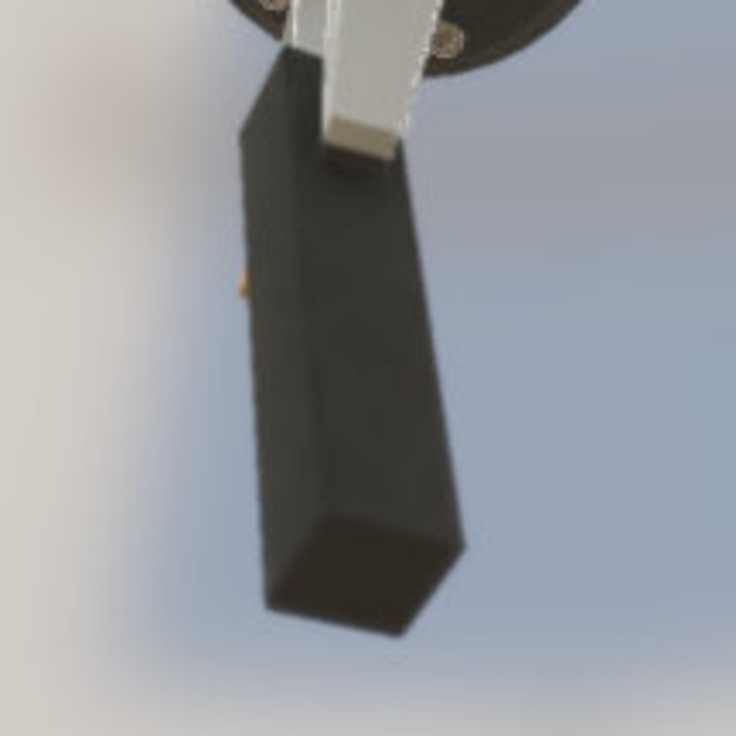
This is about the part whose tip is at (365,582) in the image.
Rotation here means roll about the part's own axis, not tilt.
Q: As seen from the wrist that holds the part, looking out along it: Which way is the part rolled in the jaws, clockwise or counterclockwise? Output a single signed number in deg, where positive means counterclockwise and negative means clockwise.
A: +11
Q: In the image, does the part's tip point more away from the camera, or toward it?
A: Toward
